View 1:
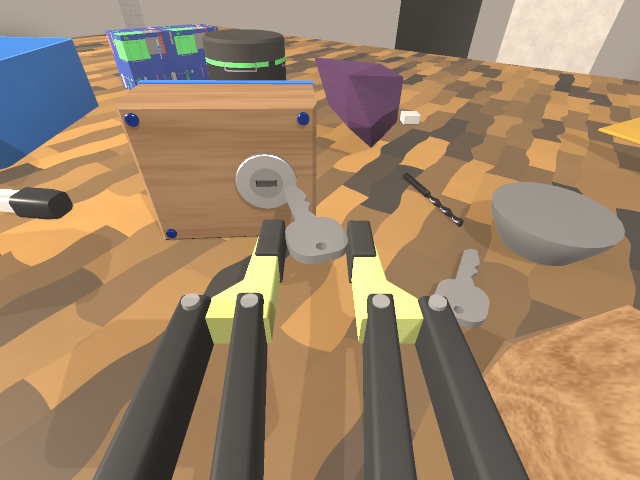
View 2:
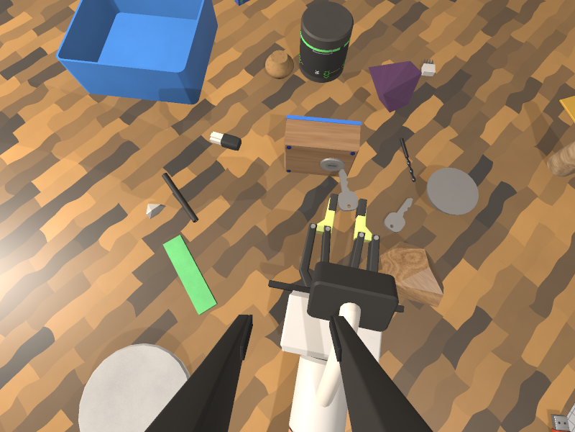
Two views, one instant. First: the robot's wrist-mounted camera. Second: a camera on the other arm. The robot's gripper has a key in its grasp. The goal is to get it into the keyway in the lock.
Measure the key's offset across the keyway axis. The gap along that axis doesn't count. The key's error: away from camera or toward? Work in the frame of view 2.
Away from the camera.

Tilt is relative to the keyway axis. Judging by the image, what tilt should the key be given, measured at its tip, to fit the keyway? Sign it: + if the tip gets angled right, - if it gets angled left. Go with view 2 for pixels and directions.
12°

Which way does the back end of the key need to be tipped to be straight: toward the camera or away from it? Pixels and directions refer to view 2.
The back end needs to be tipped toward the camera.

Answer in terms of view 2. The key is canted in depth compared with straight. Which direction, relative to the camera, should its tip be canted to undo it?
Away from the camera

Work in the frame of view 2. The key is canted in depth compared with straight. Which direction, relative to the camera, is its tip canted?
Toward the camera

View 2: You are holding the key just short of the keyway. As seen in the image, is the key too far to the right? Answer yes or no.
Yes

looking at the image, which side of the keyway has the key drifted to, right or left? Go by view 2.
right

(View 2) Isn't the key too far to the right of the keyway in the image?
Yes
